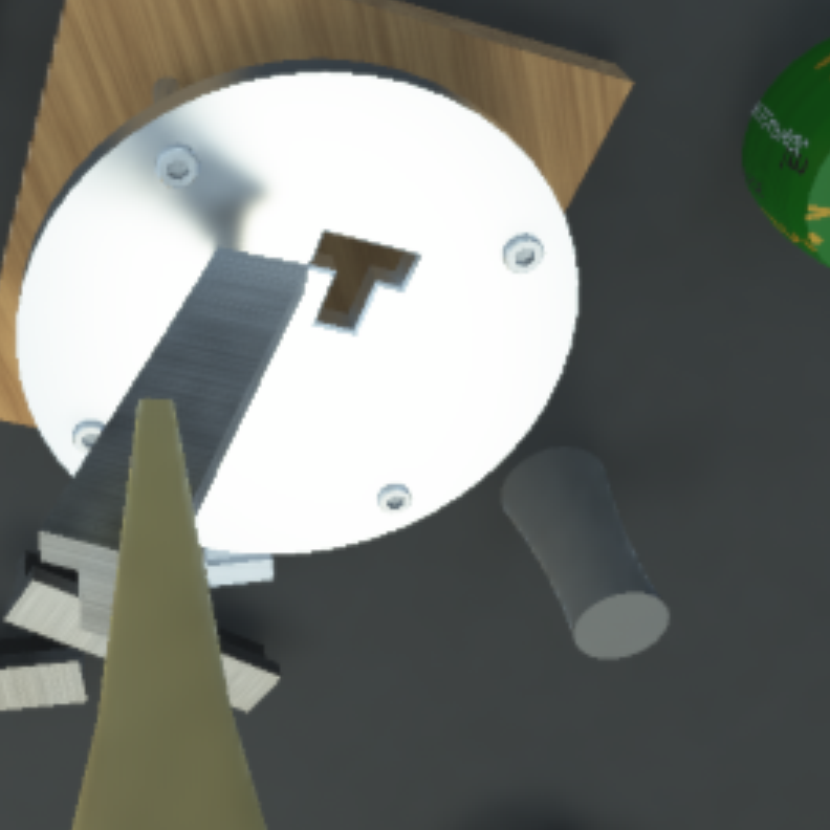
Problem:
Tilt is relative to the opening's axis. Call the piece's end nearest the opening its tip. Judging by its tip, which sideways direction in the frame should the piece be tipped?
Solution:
Left
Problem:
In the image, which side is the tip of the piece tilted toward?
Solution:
Right
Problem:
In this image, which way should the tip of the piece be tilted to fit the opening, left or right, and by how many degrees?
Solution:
Left, 21 degrees
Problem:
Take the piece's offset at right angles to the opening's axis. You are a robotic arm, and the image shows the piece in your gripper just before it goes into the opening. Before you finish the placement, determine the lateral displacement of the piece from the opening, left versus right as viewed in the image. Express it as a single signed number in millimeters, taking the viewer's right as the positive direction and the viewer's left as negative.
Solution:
-14 mm
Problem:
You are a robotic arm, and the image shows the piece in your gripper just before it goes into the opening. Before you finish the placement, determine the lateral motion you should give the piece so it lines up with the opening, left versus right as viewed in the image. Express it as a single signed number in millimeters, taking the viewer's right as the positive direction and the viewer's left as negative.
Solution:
+14 mm
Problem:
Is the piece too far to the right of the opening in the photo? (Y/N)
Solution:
N
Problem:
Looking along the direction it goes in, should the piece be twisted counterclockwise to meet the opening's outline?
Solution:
No.
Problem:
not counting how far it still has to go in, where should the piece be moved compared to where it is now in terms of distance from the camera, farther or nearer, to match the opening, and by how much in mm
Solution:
farther, 9 mm
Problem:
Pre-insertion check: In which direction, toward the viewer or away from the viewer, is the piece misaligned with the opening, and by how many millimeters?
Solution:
Toward the viewer, 9 mm
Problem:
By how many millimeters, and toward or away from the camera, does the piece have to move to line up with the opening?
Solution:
9 mm away from the camera.
